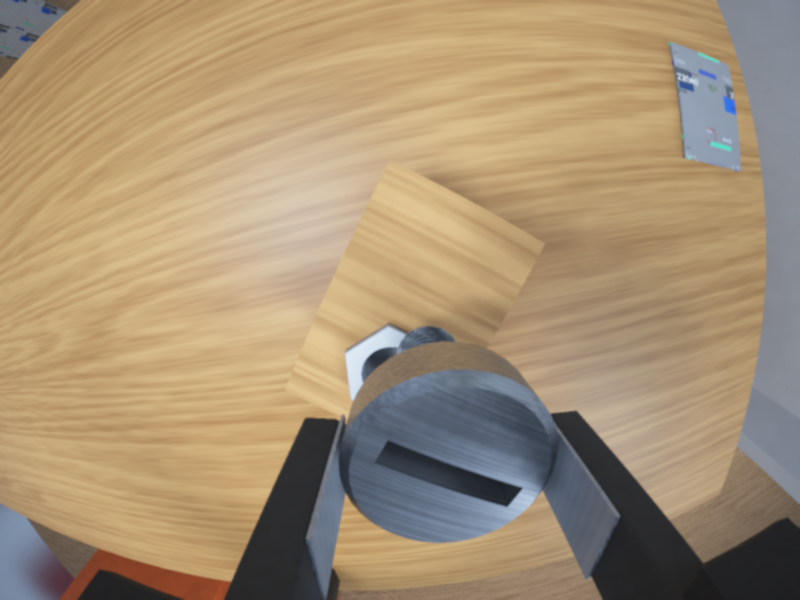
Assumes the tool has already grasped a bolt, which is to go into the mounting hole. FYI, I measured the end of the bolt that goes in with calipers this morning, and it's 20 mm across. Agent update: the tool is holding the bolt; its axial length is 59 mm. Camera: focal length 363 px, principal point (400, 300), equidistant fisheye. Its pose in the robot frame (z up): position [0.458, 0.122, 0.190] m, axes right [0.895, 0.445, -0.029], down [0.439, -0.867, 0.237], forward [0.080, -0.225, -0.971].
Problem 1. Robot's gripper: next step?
Shift the bolt 12 mm left and 11 mm away from the camera. Then guide it straight in.
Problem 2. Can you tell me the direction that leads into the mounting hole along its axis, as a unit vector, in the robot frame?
[0.00, 0.00, -1.00]
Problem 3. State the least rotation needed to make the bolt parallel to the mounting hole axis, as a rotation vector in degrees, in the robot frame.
[2, -1, 0]
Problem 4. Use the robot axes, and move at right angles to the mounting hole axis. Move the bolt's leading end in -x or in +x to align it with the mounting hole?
-x
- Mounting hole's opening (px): (392, 375)
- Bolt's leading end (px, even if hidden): (427, 354)
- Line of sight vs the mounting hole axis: 25.8°
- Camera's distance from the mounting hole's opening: 12.5 cm
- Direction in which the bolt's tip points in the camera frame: [0.00, -0.20, 0.98]
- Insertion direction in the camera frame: [0.03, -0.24, 0.97]
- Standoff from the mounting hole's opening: 8 mm
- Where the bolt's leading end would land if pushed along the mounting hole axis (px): (426, 345)
